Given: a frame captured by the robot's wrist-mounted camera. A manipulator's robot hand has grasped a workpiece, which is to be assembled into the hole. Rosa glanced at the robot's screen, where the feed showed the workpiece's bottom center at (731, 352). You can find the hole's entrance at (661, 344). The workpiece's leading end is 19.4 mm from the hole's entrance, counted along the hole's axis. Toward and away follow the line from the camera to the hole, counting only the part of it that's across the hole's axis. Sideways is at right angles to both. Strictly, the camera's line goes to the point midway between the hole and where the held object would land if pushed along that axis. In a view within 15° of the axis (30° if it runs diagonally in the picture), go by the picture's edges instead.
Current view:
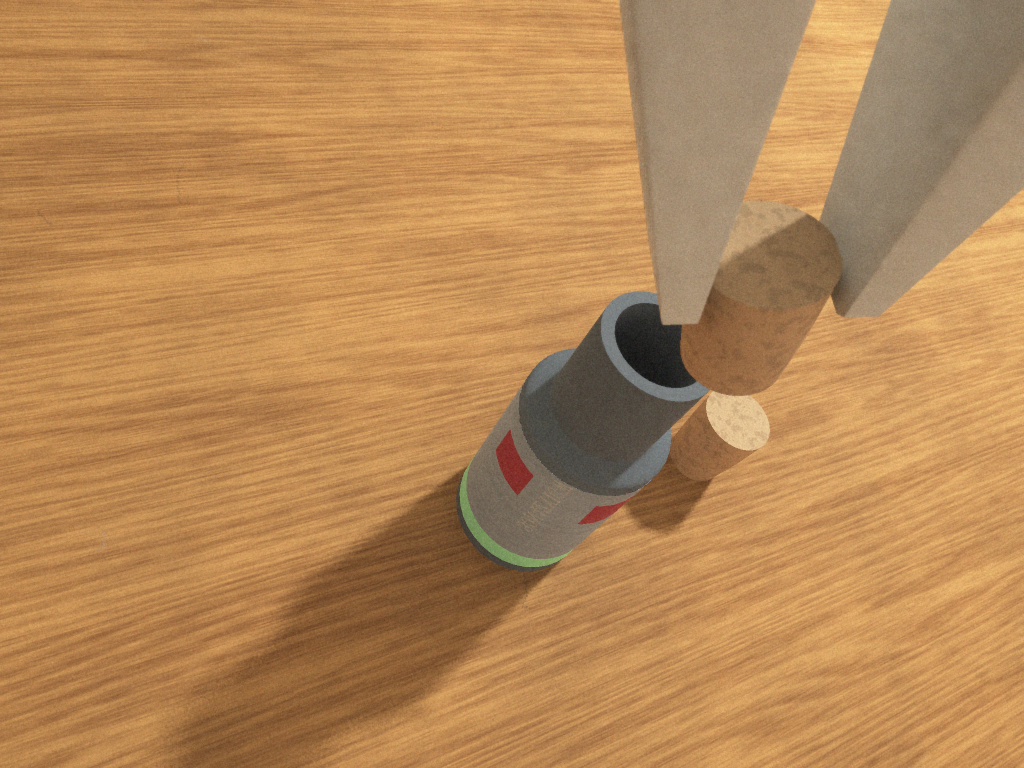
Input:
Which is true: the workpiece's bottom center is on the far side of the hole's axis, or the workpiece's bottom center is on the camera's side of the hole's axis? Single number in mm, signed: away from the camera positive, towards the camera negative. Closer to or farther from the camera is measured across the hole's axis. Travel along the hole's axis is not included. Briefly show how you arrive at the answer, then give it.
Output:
Bottom at (731, 352), hole at (661, 344)
Gap along the axis ≈ 19.4 mm
Pushed straight in, it lands at (678, 405)
Its miss has a component of 34.3 px towards the camera
Scale that way ≈ 3.51 px/mm
Offset = 34.3 / 3.51 = 9.8 mm
So: -9.8

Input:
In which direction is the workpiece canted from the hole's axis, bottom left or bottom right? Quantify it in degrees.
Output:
right, 16°

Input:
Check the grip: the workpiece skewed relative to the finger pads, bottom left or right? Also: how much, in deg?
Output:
0°

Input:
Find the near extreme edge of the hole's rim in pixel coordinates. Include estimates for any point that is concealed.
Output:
(634, 370)

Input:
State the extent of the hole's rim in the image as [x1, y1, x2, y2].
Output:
[615, 303, 706, 387]

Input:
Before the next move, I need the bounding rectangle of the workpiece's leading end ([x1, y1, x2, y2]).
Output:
[680, 312, 784, 395]

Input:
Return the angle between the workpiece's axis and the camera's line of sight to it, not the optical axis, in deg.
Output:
37°

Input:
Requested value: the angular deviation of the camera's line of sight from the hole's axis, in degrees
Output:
46°

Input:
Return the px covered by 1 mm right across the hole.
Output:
4.8

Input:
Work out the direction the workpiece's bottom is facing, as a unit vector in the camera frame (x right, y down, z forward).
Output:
[0.04, 0.55, 0.84]

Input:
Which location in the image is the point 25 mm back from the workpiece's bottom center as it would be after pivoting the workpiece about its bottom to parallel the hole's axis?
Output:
(820, 265)

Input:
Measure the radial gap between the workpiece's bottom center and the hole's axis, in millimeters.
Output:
14.7 mm
